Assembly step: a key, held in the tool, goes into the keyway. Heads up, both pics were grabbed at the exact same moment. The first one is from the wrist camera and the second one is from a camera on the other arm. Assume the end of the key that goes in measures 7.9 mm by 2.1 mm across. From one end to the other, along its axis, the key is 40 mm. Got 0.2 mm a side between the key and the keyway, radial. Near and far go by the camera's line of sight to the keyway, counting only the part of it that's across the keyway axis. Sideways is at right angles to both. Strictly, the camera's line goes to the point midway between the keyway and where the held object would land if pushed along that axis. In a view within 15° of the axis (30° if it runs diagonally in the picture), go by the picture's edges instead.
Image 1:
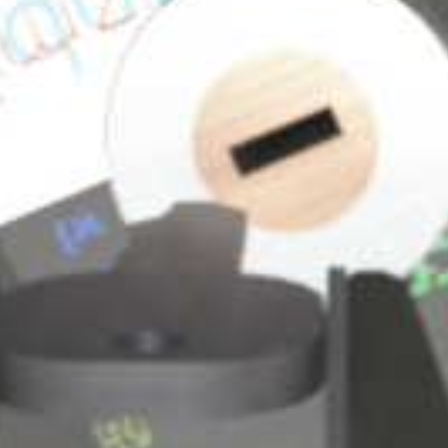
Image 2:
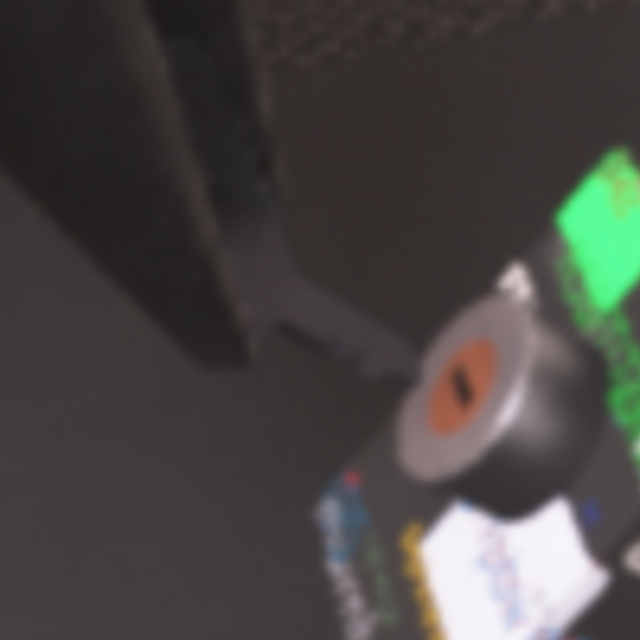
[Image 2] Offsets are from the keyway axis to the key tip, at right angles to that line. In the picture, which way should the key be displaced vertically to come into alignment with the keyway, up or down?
Up
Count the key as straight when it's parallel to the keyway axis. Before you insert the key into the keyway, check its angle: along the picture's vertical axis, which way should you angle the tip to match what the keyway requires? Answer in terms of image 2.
Up
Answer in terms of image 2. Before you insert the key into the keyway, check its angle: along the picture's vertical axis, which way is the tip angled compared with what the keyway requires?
Down
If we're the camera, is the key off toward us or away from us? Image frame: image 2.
toward us
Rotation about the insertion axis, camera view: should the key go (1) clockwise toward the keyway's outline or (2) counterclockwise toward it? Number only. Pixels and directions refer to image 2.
2
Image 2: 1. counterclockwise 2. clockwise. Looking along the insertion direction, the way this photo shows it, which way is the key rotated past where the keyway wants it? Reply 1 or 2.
2
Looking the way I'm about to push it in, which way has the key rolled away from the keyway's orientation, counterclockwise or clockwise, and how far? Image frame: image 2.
Clockwise, 24°.
